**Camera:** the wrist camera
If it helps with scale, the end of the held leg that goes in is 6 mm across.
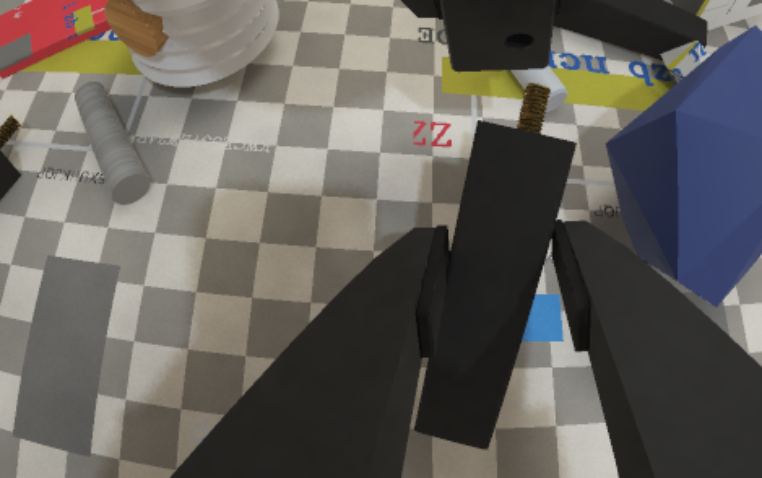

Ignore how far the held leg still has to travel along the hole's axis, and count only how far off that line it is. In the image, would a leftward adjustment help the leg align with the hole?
Yes
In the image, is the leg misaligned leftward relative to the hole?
No
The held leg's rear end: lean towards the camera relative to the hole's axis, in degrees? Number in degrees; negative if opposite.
-14
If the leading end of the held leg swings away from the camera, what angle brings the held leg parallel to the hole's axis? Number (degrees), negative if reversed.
14
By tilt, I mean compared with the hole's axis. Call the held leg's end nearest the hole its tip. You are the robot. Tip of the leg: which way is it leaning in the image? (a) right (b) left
a
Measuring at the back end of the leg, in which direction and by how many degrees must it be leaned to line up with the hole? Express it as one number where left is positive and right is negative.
-16°
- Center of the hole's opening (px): (519, 42)
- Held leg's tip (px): (538, 87)
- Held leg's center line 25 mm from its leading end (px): (513, 194)
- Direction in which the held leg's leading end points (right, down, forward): [0.24, -0.96, 0.13]
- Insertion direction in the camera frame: [-0.02, -0.92, 0.38]
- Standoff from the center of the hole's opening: 12.9 mm
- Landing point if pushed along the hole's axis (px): (535, 40)
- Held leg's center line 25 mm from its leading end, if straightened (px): (545, 191)
